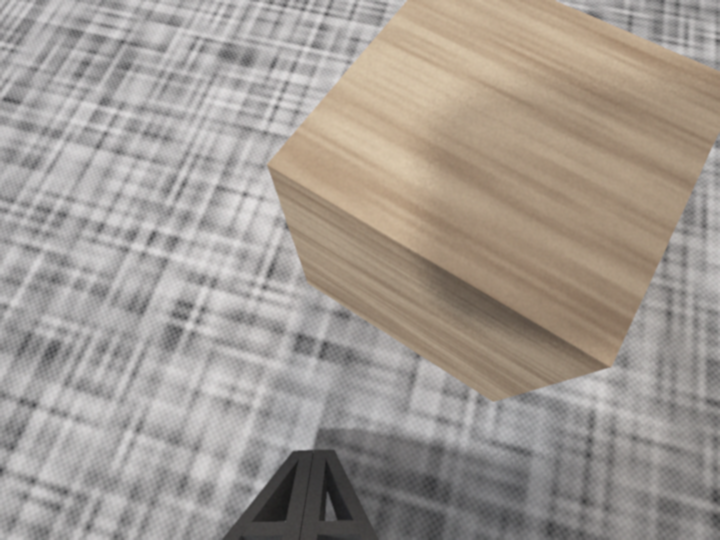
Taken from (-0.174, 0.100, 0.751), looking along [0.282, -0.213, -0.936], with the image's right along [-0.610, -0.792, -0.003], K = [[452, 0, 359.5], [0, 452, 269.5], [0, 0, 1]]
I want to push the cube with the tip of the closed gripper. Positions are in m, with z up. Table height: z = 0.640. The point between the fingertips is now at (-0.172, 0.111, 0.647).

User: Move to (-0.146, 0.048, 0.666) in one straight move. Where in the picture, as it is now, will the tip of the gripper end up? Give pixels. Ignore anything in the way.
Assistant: (470, 173)

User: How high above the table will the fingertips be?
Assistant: 0.026 m

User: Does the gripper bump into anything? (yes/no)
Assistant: yes
